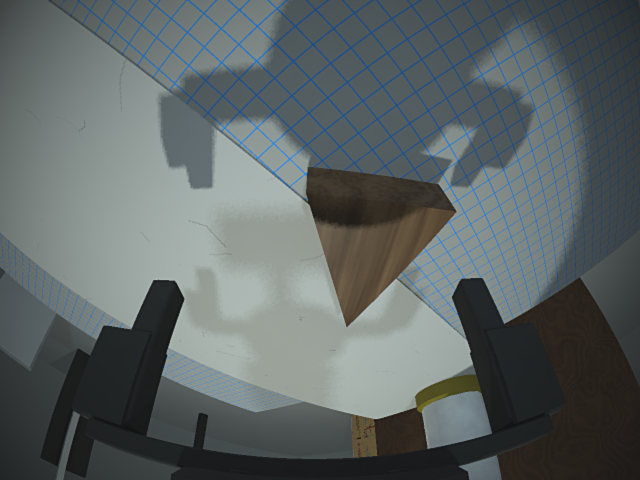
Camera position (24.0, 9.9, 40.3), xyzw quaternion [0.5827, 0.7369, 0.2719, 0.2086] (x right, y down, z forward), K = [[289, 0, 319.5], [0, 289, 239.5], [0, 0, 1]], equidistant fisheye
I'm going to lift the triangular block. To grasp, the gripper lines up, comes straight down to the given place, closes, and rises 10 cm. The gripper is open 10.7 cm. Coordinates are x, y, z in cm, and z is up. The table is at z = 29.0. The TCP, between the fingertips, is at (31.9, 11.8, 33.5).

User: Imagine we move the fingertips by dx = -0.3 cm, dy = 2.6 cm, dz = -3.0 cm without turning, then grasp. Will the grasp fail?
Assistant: No.
